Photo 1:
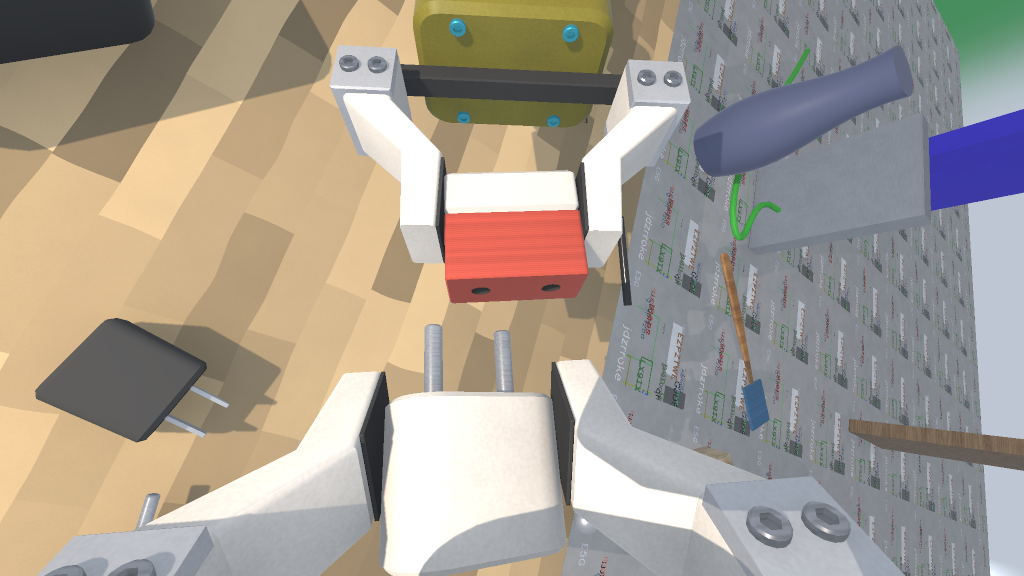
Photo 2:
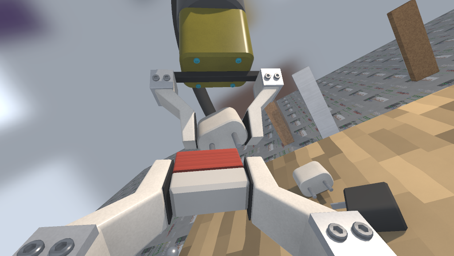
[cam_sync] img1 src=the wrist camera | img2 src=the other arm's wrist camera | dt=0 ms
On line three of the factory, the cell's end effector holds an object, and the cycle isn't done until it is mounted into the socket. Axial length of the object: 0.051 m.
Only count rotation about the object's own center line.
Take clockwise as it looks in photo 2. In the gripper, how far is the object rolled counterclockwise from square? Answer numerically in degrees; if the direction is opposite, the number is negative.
25.1
